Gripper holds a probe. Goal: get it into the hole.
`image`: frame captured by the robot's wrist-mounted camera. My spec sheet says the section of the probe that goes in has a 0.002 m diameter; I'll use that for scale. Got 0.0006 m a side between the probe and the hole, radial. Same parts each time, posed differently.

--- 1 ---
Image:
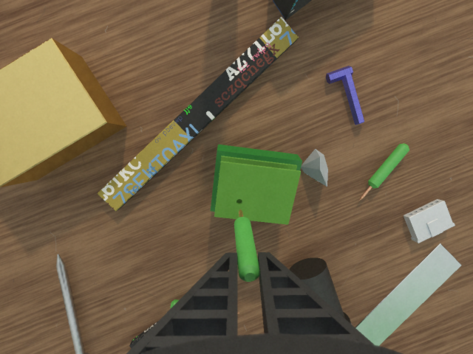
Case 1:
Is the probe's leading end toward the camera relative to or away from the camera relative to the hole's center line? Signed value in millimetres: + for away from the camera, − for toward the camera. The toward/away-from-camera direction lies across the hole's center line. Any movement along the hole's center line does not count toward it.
1.7
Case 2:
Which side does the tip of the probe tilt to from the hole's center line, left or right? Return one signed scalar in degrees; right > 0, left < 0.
-2
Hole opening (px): (239, 201)
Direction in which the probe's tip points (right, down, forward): [-0.07, -0.39, 0.92]
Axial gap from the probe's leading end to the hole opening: 5.2 mm

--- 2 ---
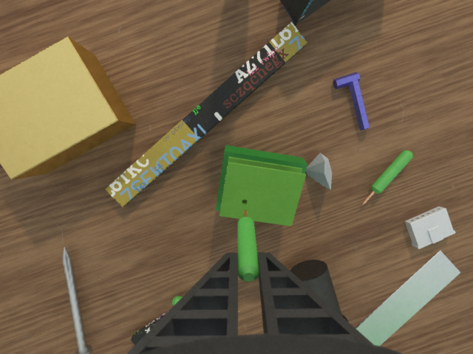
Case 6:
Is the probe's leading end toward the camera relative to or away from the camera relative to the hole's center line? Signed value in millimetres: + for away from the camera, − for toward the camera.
0.0
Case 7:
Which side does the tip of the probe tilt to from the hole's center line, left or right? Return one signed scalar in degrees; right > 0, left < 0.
0
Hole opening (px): (244, 202)
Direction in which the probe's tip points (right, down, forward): [-0.01, -0.39, 0.92]
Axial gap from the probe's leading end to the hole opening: 8.0 mm

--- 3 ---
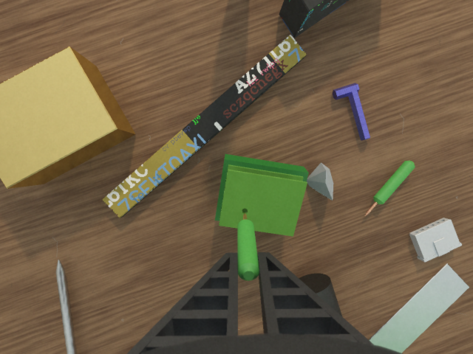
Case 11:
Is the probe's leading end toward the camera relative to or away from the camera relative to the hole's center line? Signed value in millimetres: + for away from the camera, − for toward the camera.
0.0
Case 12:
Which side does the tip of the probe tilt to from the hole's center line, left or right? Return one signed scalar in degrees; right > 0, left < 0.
0
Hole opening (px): (244, 211)
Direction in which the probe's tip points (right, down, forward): [-0.01, -0.33, 0.94]
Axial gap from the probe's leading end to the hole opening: 2.7 mm
